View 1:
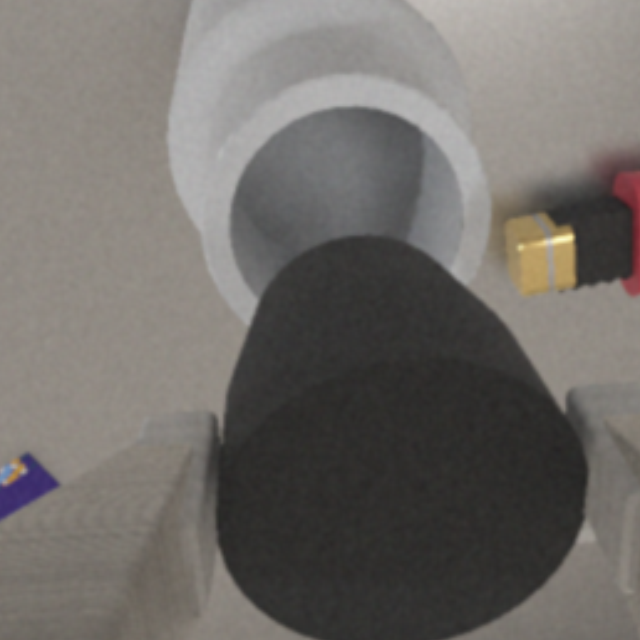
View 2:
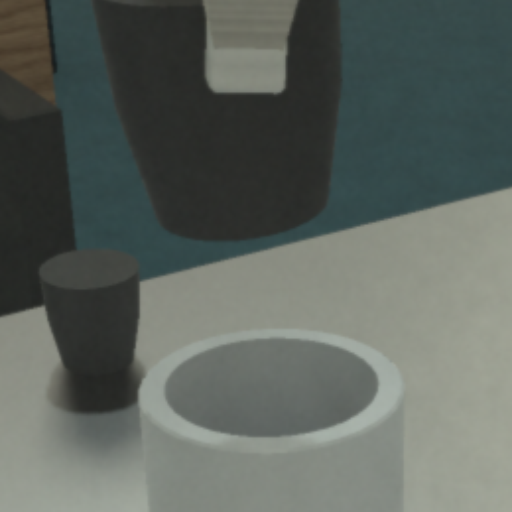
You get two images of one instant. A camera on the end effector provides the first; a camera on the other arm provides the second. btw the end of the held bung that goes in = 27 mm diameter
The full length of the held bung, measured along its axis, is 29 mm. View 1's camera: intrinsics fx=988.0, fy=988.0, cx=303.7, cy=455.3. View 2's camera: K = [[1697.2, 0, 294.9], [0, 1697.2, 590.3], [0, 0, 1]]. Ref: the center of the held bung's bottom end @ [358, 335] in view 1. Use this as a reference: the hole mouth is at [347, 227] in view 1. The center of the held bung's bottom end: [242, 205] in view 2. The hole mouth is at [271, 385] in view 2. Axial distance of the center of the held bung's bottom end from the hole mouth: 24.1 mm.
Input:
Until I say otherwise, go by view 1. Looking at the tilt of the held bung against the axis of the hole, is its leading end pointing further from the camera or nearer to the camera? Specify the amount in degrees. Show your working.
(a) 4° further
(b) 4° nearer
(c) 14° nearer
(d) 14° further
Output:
Leading end at [358, 335]
20 mm back along its center line: [387, 453]
If it were straight, that would be at [385, 439]
The difference has a component of 14.9 px further from the camera
At about 10.16 px/mm, that's 14.9 / 10.16 = 1.5 mm
Its rear end leans asin(1.5 / 20) = 4° that way, so its leading end points nearer to the camera
Final answer: b
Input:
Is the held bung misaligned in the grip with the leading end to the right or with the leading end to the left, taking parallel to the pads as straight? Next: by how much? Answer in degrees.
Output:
left, 4°
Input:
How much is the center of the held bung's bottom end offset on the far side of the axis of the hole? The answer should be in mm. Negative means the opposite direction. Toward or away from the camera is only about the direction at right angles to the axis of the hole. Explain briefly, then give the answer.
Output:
View 1: leading end at [358, 335], hole at [347, 227]
View 2: leading end at [242, 205], hole at [271, 385]
Let g be the gap along the axis, d the offset away from view 1's camera, and s the offset to the right in view 1
s ≈ -2.1 mm
In view 1 it looks 10.3 mm out along the axis: 0.34 g + 0.94 d + 0.02 s = 10.3
In view 2 it looks 22.0 mm out along the axis: 0.89 g - 0.14 d - 0.43 s = 22.0
Solving: g = 24.1 mm, d = 2.3 mm
Final answer: 2.3
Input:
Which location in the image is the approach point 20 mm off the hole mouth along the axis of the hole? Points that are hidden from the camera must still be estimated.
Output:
[367, 293]
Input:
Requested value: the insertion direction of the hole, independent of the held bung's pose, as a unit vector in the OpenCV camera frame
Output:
[-0.07, -0.53, 0.84]
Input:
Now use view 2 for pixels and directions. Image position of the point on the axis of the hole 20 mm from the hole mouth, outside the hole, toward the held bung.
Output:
[265, 240]
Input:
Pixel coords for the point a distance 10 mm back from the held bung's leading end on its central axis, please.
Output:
[232, 126]
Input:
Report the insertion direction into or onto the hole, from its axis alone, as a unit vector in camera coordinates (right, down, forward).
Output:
[0.03, 0.83, 0.56]
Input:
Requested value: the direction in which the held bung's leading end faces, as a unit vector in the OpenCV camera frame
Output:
[0.10, 0.82, 0.57]
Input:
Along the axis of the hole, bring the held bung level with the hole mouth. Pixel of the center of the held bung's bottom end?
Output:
[250, 381]
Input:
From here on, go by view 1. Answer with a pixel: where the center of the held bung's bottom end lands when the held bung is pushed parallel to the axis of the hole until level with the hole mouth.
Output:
[335, 249]
